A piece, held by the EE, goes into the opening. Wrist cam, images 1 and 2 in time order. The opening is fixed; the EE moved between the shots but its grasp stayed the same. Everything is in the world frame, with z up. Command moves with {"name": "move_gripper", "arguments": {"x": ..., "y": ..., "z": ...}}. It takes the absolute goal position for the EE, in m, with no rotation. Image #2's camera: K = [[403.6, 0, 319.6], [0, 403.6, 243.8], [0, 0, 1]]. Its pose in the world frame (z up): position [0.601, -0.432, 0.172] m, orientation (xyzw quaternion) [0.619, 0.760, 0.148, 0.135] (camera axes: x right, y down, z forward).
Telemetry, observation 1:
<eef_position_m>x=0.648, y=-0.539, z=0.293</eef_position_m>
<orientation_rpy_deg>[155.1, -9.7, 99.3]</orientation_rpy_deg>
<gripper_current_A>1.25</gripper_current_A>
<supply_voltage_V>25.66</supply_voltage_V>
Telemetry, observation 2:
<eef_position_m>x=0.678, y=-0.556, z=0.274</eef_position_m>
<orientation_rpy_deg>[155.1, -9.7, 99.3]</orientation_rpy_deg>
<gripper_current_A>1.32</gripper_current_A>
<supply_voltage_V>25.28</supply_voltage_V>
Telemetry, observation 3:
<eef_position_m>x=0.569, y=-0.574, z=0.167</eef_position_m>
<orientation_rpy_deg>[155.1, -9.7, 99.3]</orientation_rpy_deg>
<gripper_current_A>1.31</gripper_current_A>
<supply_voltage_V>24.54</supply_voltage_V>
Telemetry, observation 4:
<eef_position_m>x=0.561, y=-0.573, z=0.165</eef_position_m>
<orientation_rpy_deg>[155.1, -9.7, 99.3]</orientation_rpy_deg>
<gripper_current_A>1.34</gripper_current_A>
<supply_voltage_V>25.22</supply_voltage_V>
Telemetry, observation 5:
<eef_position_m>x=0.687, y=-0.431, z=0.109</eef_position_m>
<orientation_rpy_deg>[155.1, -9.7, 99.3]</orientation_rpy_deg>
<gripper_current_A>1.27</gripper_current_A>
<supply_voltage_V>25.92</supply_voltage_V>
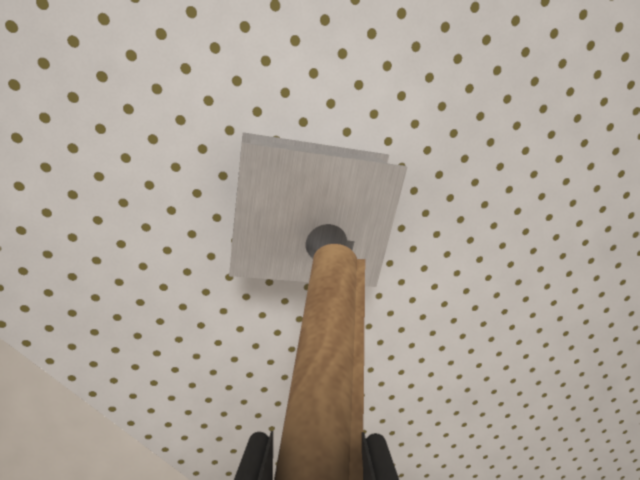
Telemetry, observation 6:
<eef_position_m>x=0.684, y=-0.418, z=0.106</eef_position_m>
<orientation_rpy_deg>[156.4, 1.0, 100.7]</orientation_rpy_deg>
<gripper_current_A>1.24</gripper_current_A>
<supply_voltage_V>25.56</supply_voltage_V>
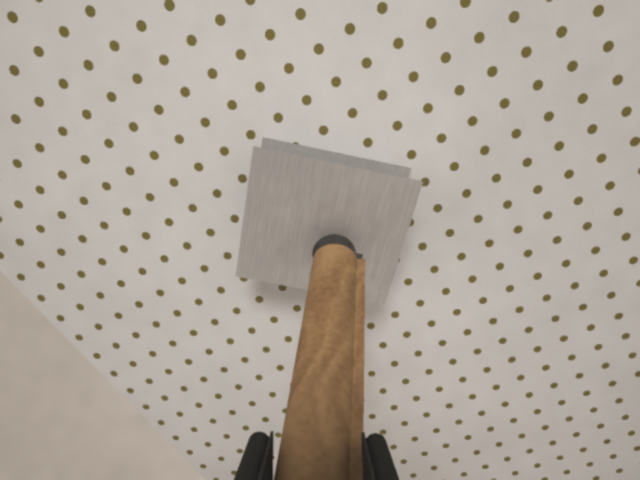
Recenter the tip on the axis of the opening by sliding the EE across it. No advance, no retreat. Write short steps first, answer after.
Now at x=0.684, y=-0.418, z=0.106
Move by x=0.001, y=0.000, z=0.000
x: 0.684 + 0.001 = 0.685
y: -0.418 + 0.000 = -0.418
z: 0.106 + 0.000 = 0.106
Answer: {"name": "move_gripper", "arguments": {"x": 0.685, "y": -0.418, "z": 0.106}}
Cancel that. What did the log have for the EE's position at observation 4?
x=0.561, y=-0.573, z=0.165
